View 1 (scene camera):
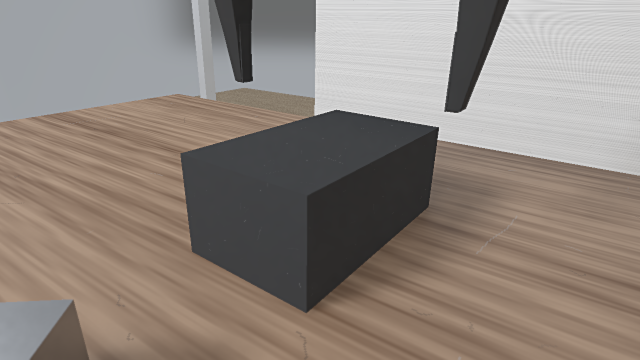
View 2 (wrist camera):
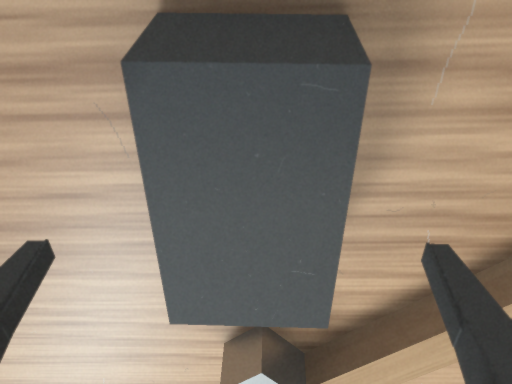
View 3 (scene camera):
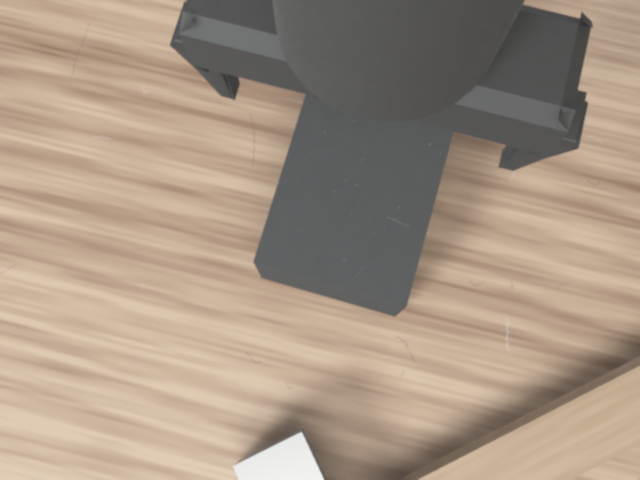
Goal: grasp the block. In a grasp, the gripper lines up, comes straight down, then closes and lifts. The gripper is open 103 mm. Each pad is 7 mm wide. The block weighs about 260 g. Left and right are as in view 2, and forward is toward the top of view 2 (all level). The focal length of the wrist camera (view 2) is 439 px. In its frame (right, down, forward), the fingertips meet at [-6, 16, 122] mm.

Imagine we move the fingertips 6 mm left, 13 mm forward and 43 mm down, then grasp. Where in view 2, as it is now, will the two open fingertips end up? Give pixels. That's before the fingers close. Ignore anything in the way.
[74, 132] and [378, 132]

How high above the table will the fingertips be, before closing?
20 mm

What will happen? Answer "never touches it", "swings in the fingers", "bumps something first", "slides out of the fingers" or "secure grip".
secure grip
